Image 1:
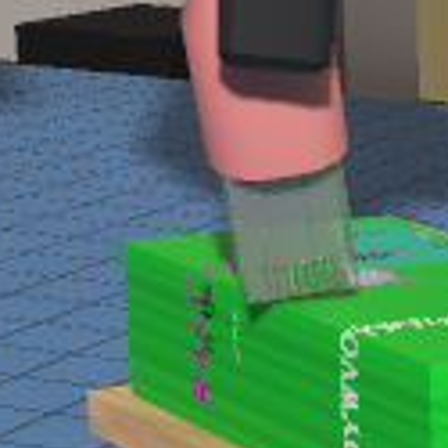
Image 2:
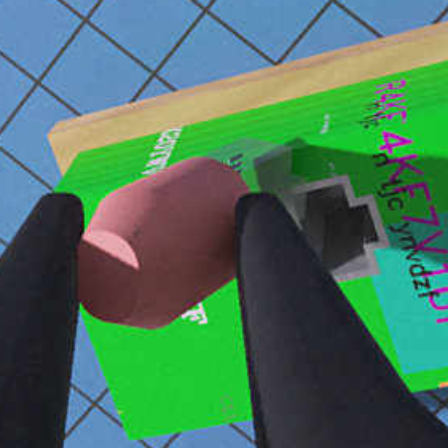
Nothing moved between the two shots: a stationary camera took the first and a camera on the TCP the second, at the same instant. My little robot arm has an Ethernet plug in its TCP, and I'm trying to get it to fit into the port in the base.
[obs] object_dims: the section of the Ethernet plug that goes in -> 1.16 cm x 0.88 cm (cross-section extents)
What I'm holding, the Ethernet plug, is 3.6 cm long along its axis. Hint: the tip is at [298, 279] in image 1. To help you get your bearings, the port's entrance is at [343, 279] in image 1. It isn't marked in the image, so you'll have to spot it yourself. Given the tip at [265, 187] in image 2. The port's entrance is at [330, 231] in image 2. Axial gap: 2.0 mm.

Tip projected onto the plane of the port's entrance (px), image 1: [299, 298]
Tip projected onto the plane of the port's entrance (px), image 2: [267, 179]
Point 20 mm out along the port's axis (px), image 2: [319, 321]
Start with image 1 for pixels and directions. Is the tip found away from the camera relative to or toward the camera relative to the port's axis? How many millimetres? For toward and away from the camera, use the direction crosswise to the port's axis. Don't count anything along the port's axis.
9 mm toward
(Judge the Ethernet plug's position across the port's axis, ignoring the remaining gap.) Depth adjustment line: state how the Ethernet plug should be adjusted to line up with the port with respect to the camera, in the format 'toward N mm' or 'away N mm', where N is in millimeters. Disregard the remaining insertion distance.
away 9 mm
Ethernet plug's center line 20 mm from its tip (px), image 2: [187, 230]
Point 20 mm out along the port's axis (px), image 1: [338, 93]
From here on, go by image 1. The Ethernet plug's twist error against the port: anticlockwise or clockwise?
The twist error is clockwise.
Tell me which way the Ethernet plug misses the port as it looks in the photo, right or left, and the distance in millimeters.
Left, 5 millimeters
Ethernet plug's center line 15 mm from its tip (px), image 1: [278, 153]
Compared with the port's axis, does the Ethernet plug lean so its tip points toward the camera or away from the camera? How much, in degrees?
20° away
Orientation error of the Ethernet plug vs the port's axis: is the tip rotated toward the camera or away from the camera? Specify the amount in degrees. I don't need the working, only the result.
20° away
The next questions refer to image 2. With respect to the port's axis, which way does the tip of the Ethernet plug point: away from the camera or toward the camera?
Away
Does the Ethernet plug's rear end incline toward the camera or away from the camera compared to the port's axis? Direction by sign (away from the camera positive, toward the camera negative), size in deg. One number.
-7
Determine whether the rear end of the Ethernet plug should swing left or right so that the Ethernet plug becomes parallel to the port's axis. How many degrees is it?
20° right
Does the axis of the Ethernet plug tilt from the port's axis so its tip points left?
No
